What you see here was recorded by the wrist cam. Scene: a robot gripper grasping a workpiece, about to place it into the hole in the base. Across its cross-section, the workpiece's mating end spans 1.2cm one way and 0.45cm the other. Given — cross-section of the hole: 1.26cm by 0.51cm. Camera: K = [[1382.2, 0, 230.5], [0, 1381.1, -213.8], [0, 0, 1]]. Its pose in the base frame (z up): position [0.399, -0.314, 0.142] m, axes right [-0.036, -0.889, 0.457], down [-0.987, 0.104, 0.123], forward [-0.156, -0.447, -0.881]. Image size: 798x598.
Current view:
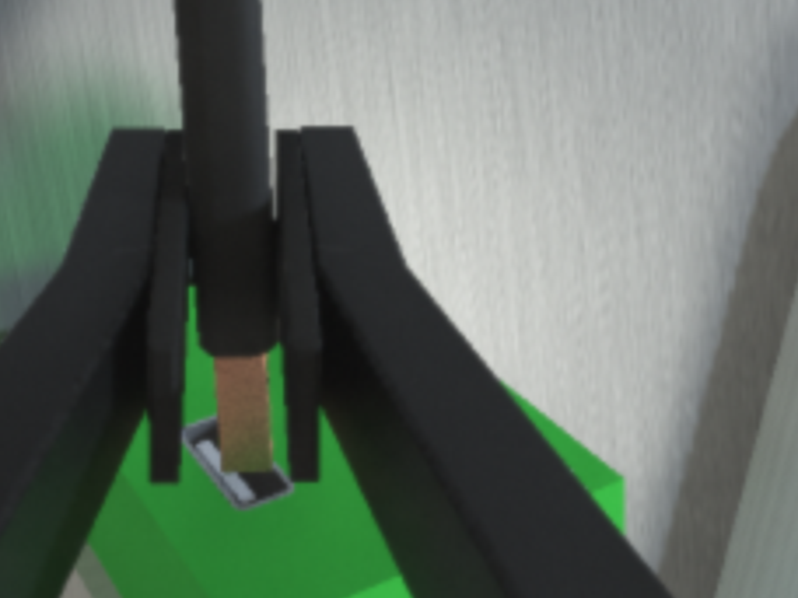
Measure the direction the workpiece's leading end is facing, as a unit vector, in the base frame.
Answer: [-1.00, -0.04, -0.04]
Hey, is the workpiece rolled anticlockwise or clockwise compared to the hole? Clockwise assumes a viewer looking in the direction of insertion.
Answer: Clockwise
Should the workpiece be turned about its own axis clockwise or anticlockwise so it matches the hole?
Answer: Anticlockwise
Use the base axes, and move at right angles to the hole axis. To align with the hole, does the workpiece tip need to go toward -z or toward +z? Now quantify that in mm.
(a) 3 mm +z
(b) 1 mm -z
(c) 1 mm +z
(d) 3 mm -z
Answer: d
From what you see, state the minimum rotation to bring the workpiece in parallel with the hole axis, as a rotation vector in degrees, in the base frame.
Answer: [0, 2, -3]
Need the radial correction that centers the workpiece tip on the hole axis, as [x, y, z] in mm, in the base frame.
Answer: [0.0, 0.0, -2.9]
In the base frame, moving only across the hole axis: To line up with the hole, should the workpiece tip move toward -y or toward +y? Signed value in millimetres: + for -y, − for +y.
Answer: 0
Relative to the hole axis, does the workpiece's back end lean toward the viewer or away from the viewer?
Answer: Toward
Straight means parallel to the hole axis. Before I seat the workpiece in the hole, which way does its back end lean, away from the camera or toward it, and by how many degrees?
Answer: Toward the camera, by 3 degrees.
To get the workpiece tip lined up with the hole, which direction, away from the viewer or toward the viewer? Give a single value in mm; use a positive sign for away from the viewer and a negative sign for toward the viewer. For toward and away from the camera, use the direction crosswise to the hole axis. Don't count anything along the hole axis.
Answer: +3
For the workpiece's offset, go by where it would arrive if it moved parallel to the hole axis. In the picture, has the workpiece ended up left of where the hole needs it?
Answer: No
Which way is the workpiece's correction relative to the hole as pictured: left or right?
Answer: Left
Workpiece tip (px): [246, 427]
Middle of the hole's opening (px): [233, 459]
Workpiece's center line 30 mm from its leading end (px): [226, 119]
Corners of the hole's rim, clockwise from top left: [179, 431], [227, 415], [291, 489], [240, 508]
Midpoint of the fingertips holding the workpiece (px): [232, 183]
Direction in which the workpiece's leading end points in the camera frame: [0.06, 0.98, 0.21]
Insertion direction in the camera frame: [0.04, 0.99, 0.16]
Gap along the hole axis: 5 mm
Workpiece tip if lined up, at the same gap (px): [231, 410]
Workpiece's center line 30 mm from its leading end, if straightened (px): [234, 110]
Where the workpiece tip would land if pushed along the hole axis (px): [248, 477]
